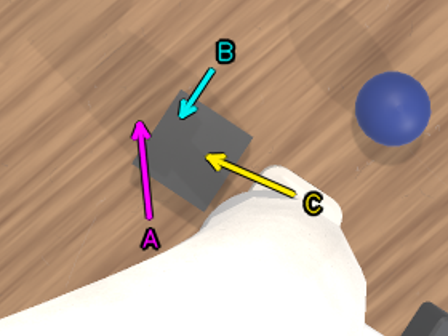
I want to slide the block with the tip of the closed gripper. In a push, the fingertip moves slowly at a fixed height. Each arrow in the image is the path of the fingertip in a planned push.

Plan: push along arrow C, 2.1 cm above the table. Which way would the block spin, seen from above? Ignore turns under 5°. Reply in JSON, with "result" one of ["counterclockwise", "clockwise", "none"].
{"result": "none"}
